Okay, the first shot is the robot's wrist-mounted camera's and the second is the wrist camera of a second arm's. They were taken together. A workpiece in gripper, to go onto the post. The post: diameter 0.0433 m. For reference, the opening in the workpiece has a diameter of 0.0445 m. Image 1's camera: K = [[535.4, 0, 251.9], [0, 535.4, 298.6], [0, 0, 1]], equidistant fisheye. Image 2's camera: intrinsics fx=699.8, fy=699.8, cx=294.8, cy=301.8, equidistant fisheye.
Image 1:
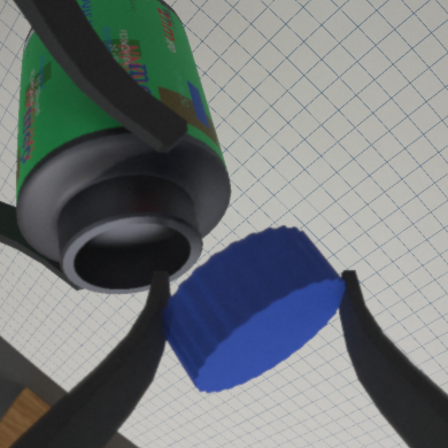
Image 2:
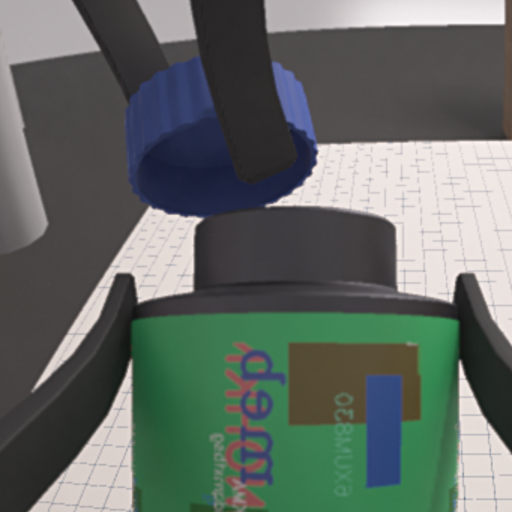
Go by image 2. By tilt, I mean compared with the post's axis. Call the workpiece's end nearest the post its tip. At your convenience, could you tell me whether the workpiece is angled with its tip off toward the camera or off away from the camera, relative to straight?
Toward
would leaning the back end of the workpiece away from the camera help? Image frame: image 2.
no
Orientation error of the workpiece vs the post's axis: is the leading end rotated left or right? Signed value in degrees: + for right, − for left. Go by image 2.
9
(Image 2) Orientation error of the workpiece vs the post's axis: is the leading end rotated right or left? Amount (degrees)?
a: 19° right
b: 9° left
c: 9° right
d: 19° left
c
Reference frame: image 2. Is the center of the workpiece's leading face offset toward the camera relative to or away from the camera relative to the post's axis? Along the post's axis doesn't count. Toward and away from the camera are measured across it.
Away
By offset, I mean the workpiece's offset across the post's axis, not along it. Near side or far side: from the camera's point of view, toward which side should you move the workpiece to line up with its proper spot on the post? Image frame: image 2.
Near side
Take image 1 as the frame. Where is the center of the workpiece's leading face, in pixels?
(237, 287)
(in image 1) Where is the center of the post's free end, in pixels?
(132, 259)
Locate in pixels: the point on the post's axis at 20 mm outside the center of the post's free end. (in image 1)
(142, 319)
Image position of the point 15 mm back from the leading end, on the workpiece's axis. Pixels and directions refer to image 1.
(266, 330)
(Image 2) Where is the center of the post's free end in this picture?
(295, 227)
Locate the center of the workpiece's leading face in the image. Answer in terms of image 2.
(224, 171)
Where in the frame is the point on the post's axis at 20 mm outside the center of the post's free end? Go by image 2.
(295, 138)
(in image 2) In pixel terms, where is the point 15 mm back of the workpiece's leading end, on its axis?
(217, 123)
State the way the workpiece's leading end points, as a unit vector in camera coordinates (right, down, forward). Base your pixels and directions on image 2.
[0.18, 0.92, -0.35]
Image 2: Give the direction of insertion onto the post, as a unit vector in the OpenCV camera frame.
[0.00, 1.00, -0.09]
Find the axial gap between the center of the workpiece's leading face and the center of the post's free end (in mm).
18.5 mm
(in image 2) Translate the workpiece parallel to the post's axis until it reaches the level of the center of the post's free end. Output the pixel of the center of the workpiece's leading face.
(222, 244)
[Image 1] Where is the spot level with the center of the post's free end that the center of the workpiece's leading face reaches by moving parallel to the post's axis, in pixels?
(222, 233)
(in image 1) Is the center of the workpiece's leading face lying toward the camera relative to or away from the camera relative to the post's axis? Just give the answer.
Toward
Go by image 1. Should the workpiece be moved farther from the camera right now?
Yes
